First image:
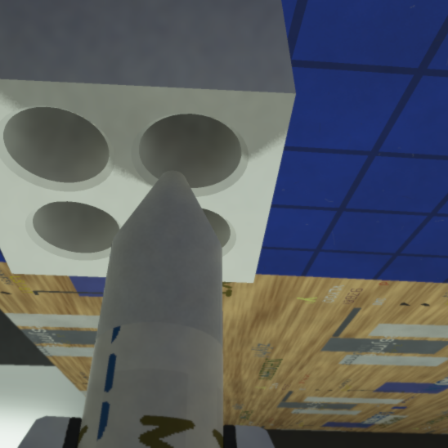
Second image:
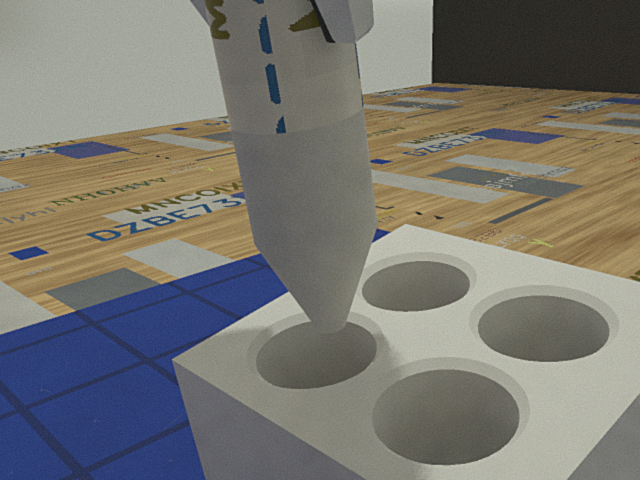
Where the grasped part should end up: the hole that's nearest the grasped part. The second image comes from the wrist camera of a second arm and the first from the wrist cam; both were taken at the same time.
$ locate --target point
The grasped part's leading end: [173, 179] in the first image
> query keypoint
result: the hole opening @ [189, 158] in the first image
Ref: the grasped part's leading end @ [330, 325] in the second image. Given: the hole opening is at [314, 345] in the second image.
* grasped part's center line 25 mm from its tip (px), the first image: [167, 250]
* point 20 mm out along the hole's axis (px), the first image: [187, 211]
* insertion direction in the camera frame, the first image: [0.01, -0.76, 0.65]
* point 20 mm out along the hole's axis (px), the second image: [302, 274]
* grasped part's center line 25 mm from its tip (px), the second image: [315, 230]
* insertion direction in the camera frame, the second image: [0.14, 0.90, 0.41]
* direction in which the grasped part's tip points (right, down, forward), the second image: [0.14, 0.90, 0.41]
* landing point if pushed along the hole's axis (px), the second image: [334, 347]
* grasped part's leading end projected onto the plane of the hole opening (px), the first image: [174, 163]

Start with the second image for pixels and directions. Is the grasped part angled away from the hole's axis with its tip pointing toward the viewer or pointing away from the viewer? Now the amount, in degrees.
0 degrees

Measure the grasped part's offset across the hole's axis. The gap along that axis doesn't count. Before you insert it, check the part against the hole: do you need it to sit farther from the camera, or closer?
Farther

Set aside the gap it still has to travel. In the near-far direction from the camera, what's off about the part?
It's too near the camera.
